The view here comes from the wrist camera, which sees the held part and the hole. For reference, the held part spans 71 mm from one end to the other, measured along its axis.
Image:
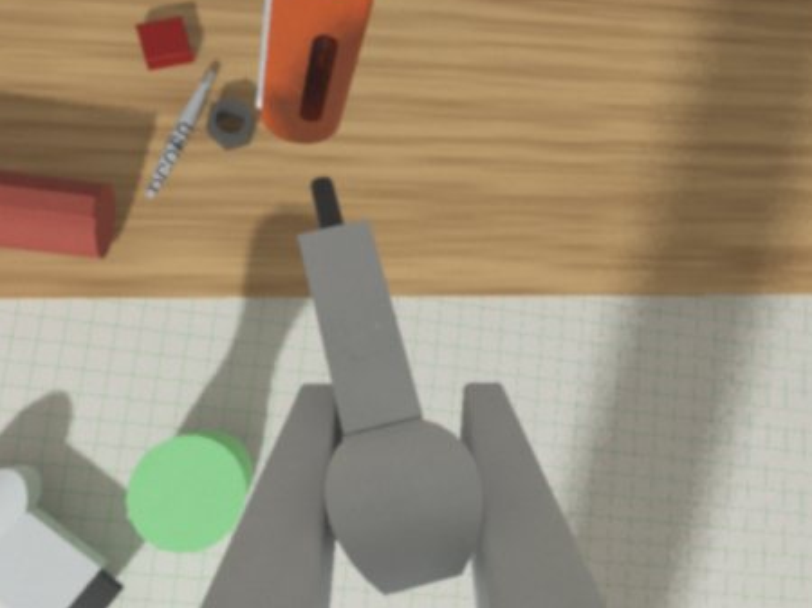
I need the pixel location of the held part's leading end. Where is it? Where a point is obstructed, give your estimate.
(326, 214)

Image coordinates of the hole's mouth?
(317, 82)

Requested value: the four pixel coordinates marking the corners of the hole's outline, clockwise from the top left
(313, 33), (340, 38), (320, 122), (297, 119)

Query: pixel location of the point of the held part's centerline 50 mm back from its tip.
(388, 461)

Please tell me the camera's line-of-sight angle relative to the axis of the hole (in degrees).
52°

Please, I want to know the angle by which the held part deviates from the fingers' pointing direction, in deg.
35°

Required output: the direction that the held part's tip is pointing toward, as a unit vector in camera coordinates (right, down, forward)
[-0.25, -0.90, 0.36]

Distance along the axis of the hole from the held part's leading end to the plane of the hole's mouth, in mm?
29.6 mm

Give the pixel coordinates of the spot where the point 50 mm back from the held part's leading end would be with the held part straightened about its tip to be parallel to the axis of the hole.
(311, 471)

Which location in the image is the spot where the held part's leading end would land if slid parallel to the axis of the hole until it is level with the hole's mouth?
(334, 89)

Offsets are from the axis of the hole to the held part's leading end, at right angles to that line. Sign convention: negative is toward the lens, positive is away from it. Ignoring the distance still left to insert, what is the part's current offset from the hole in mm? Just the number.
1.7

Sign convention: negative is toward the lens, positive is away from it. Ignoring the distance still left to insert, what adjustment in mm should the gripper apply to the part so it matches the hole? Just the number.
-1.7

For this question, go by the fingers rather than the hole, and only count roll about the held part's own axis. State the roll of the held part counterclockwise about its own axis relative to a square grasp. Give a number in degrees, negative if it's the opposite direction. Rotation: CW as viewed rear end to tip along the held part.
-1

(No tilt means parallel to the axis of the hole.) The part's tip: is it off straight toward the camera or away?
Away, by 4°.

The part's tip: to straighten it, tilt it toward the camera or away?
Toward, by 4°.

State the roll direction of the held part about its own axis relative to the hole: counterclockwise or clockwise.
Counterclockwise

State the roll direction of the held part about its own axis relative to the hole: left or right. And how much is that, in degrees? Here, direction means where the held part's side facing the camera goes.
Left, 13°

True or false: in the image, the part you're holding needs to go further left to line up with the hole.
True

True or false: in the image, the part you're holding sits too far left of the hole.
False

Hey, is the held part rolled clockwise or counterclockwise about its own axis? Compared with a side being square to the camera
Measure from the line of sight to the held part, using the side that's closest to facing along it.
Clockwise

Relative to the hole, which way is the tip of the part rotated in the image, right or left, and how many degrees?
Left, 15 degrees

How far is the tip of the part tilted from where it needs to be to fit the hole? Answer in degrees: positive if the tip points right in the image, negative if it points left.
-15°

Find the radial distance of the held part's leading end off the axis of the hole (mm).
3.9 mm
